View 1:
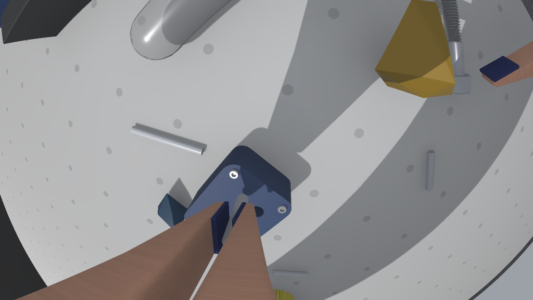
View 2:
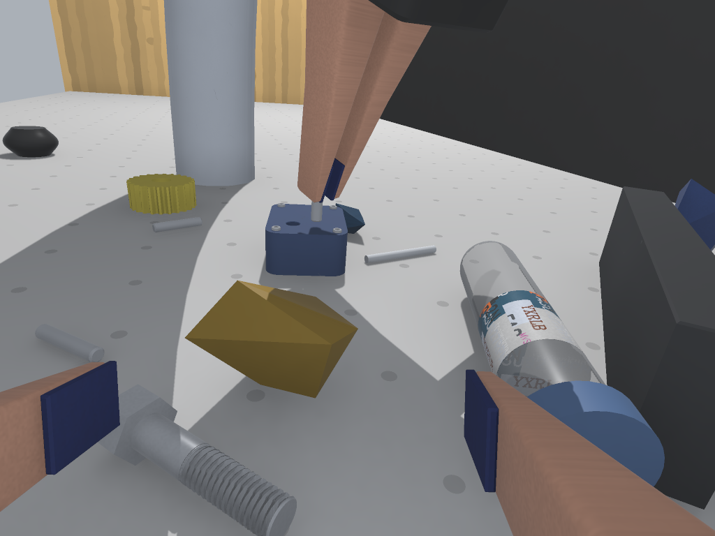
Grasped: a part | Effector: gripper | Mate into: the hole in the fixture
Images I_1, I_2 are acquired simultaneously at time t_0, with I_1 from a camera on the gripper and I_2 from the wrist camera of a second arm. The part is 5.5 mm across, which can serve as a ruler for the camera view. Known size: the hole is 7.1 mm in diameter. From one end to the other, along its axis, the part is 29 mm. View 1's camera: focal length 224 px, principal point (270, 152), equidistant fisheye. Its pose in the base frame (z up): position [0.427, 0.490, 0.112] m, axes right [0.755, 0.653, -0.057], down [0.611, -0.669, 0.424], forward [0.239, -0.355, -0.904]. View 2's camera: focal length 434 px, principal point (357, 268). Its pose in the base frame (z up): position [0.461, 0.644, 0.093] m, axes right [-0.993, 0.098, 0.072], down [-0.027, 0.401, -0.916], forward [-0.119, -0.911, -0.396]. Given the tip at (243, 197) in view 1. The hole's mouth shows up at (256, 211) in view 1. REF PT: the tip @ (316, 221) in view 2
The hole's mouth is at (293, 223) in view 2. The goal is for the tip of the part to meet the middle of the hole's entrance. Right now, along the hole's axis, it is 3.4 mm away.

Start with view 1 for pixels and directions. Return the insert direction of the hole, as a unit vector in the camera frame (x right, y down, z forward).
[0.06, -0.42, 0.90]
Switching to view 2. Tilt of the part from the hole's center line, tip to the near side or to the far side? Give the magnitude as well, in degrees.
near side, 4 deg
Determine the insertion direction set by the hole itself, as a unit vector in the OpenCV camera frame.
[-0.07, 0.92, 0.40]
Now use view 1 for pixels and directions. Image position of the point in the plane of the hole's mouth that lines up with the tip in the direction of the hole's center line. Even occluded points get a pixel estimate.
(244, 193)
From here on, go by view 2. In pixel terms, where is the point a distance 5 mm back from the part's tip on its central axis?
(316, 211)
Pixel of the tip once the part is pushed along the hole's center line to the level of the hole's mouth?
(316, 227)
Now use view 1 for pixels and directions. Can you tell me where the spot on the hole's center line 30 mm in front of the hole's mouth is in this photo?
(249, 256)
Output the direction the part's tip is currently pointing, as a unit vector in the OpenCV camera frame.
[0.11, -0.46, 0.88]
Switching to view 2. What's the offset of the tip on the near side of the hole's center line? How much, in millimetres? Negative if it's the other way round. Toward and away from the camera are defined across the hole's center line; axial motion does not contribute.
4.9
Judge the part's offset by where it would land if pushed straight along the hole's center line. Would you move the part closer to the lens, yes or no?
No
